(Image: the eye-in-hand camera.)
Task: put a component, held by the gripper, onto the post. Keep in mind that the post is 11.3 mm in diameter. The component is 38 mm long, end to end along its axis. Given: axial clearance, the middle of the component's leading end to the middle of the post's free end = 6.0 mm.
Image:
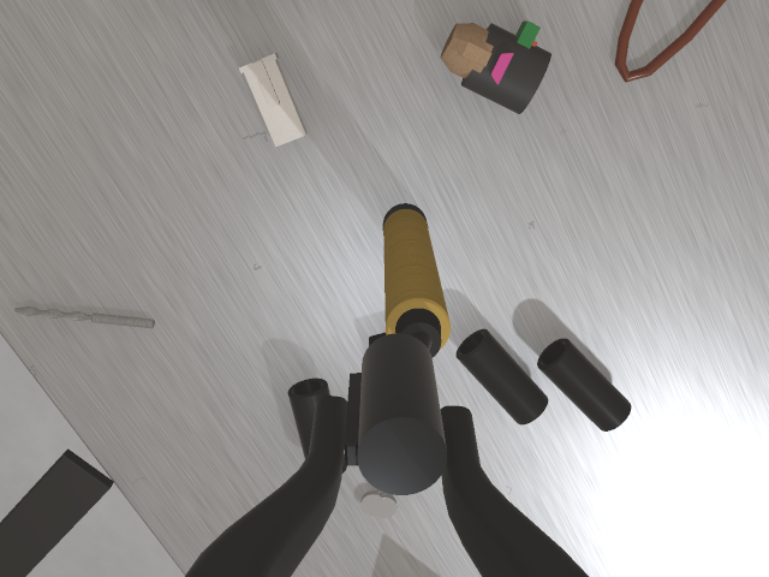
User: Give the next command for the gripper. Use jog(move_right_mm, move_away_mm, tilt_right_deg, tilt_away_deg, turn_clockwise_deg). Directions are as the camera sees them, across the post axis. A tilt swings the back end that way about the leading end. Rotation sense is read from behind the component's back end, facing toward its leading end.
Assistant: jog(5.6, -0.1, 0, 0, 0)
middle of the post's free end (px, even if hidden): [421, 351]
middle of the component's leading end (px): [397, 365]
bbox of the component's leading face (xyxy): [362, 332, 432, 397]
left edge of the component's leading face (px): [362, 368]
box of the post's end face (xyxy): [413, 344, 428, 358]
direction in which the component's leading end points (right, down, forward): [-0.01, -0.34, 0.94]
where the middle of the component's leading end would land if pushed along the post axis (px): [396, 354]
